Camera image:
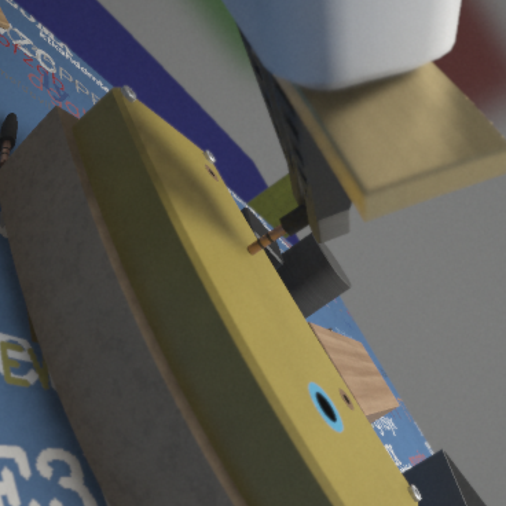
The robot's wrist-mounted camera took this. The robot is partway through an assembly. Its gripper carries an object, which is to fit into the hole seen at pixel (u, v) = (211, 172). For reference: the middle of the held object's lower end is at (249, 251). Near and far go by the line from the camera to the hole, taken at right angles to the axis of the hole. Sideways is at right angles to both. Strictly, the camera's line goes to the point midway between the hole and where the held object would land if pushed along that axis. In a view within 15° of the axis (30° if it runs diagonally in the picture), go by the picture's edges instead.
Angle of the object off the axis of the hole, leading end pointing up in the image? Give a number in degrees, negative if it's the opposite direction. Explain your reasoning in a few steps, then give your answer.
Leading end at (249, 251)
20 mm back along its center line: (301, 217)
If it were straight, that would be at (299, 214)
The difference has a component of 2.7 px down in the image
At about 3.15 px/mm, that's 2.7 / 3.15 = 0.9 mm
Its back end leans asin(0.9 / 20) = 3° that way, so its leading end points up in the image
Final answer: 3
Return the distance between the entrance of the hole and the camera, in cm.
17.9 cm
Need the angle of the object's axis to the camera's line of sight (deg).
75
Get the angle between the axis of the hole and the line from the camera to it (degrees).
79
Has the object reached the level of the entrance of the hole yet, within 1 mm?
Yes
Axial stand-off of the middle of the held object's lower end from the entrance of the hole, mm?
0.2 mm
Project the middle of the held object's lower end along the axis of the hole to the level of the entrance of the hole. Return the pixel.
(248, 251)
